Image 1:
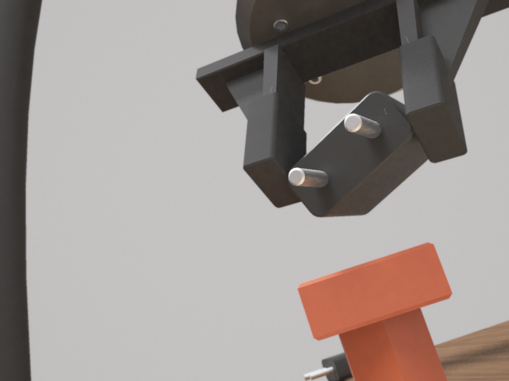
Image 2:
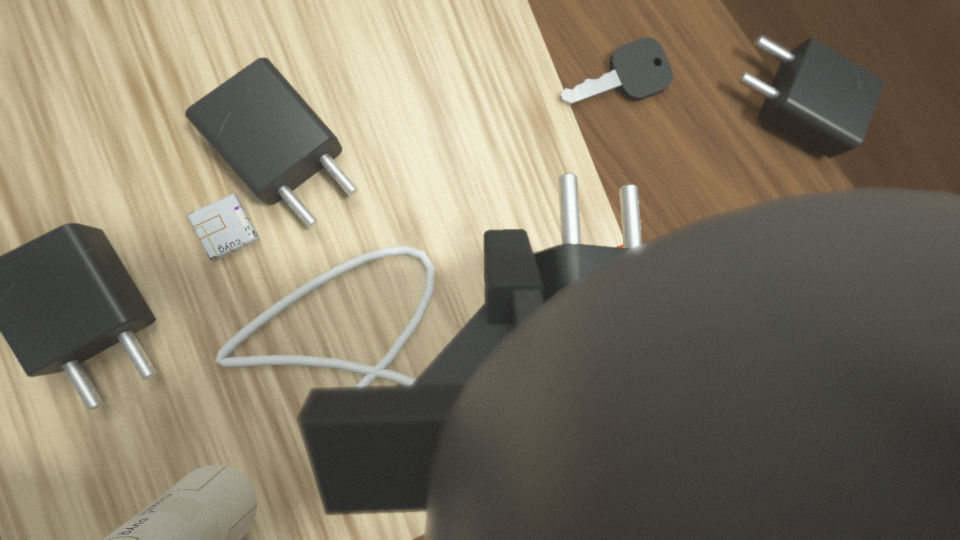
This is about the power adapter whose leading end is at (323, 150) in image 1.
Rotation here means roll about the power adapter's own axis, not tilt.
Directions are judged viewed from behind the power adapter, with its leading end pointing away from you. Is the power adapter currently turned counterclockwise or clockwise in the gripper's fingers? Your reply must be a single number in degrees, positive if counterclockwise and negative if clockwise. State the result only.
-26

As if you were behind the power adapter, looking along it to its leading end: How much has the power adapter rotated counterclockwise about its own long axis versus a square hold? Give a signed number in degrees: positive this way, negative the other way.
-26

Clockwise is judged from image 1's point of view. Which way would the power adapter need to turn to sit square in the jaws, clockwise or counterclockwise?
Clockwise

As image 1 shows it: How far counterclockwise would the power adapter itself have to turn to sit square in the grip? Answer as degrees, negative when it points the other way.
-26
